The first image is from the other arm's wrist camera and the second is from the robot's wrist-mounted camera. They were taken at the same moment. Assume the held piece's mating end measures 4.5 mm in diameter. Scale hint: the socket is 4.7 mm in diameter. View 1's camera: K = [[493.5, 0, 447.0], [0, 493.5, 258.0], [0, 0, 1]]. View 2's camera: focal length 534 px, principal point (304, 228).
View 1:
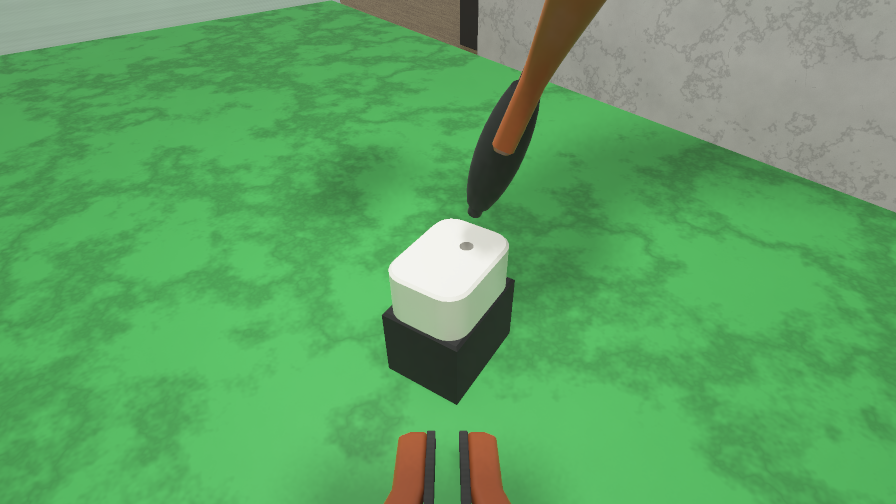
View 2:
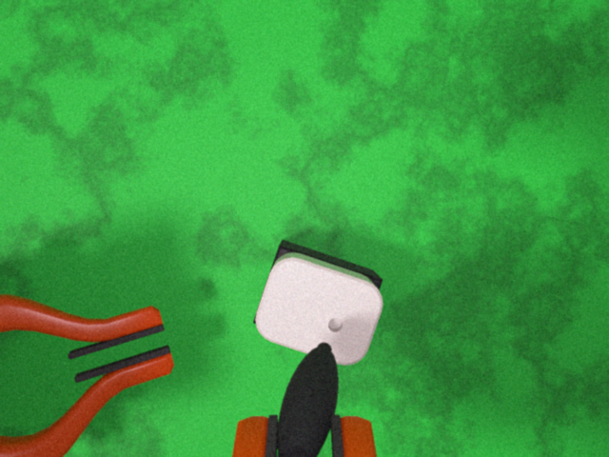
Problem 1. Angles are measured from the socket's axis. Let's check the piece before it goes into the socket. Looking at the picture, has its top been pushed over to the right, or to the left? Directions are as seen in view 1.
Right
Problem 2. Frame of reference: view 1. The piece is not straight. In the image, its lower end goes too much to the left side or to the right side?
left
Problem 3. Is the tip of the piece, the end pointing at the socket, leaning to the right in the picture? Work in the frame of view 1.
No
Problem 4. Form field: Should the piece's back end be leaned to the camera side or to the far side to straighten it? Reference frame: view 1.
The back end should be leaned 14° to the far side.
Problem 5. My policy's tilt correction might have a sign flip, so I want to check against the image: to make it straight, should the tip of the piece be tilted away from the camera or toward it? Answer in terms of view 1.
The tip should be tilted toward the camera.
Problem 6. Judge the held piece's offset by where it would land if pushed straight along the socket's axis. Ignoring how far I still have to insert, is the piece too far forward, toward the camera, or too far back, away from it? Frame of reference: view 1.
It's too far forward.
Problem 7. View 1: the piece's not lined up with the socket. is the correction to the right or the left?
to the left
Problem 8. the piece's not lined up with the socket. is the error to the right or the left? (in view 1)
to the right
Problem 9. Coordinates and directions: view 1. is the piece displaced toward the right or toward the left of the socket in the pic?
toward the right
